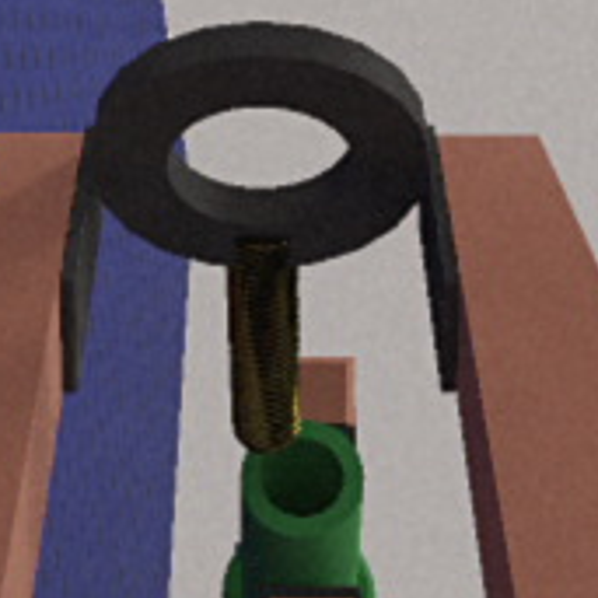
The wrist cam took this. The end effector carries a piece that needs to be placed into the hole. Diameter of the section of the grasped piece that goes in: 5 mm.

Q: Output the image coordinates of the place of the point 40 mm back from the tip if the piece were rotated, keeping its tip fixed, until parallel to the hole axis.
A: [268, 86]

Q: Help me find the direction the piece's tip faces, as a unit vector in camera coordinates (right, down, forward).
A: [0.00, 0.76, 0.65]

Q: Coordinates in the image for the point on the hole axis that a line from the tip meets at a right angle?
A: [302, 471]

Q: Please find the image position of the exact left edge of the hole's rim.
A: [260, 476]

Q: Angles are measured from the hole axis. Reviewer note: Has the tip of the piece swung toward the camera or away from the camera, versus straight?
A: The tip has swung 3° toward the camera.

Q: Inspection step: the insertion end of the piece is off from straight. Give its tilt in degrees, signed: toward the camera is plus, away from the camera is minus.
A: 3°

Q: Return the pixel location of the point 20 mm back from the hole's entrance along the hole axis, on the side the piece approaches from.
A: [307, 327]

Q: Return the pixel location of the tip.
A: [265, 425]

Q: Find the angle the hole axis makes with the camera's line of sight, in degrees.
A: 27°

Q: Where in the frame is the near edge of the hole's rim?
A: [301, 517]

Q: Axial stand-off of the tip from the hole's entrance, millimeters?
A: 0.8 mm

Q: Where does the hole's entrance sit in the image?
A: [302, 477]

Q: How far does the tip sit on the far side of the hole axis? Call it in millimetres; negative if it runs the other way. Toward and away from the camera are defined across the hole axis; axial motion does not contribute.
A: 3.4

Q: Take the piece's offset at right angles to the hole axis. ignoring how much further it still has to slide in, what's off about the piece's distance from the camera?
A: it's too far

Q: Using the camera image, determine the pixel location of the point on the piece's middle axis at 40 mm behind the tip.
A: [258, 56]

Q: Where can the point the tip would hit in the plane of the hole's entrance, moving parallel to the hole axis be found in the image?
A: [265, 431]
